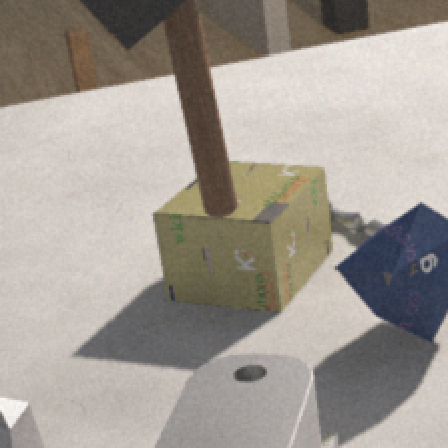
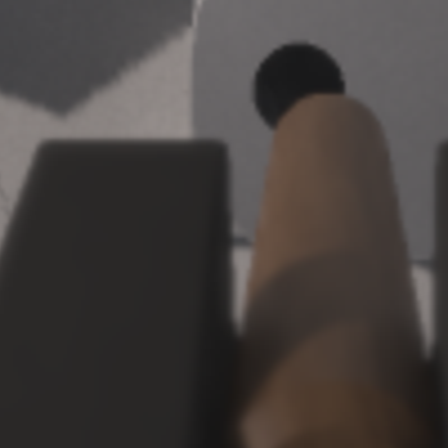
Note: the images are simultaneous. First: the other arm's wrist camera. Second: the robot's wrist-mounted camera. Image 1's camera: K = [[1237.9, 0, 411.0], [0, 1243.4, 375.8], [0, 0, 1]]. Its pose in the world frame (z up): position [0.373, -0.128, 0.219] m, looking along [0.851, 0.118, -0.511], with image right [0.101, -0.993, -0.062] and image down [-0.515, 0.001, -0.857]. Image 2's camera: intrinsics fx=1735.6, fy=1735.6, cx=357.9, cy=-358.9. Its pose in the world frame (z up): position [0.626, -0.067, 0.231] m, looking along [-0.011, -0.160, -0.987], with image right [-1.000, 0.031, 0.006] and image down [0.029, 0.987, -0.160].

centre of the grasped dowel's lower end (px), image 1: [222, 212]
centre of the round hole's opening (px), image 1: [250, 373]
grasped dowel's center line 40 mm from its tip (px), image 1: [184, 38]
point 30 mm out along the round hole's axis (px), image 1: [233, 264]
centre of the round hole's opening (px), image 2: [298, 89]
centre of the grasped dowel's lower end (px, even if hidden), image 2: [329, 150]
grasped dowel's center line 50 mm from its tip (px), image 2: [331, 388]
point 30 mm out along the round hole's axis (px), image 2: [287, 127]
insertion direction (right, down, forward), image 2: [-0.01, 0.16, 0.99]
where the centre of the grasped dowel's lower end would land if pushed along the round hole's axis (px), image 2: [334, 88]
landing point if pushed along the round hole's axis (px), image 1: [247, 380]
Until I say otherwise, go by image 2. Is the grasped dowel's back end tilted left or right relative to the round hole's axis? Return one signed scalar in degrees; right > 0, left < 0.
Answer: +1
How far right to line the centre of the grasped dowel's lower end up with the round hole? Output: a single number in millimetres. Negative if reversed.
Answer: -3.3
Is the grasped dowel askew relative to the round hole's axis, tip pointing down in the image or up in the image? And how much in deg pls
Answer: up, 3°
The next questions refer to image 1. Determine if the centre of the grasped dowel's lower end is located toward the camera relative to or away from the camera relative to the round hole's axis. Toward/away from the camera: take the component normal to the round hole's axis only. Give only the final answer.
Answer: toward
